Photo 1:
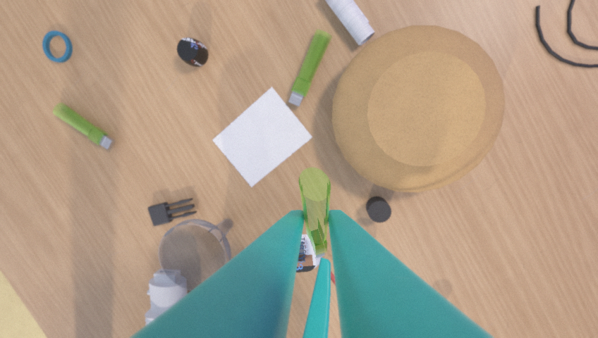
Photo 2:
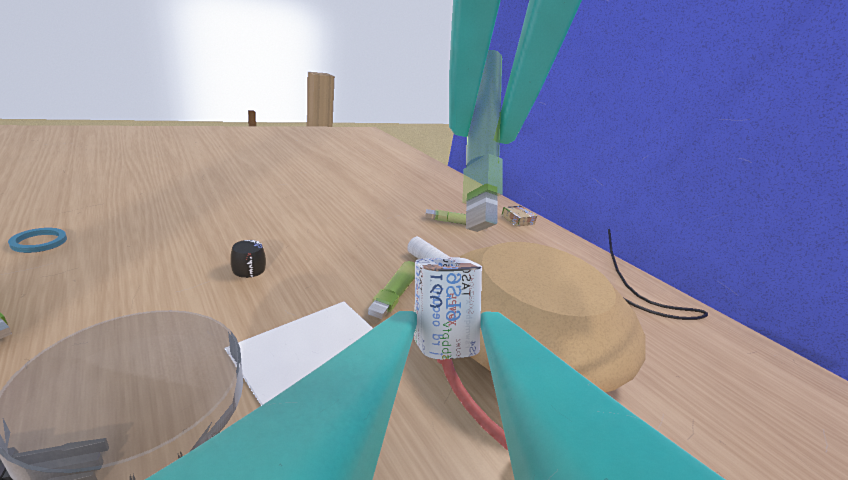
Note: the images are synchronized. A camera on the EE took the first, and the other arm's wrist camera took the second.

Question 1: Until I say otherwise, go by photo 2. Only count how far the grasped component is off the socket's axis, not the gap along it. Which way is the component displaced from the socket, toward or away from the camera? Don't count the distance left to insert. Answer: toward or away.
away

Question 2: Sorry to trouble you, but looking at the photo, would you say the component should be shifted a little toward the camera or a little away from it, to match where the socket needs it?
toward

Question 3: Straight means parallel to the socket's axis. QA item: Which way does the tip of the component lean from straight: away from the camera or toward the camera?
The tip leans 24.7° toward the camera.

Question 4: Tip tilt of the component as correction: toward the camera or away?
As correction, the tip should be tilted 24.7° away from the camera.

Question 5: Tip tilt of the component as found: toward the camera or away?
As found, the tip is tilted 24.7° toward the camera.

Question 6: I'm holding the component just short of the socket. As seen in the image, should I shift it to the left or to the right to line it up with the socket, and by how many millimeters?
To the left, 11.3 mm

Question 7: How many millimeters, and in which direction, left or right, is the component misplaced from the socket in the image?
11.3 mm, right

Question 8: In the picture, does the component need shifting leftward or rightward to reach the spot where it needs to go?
It needs shifting leftward.
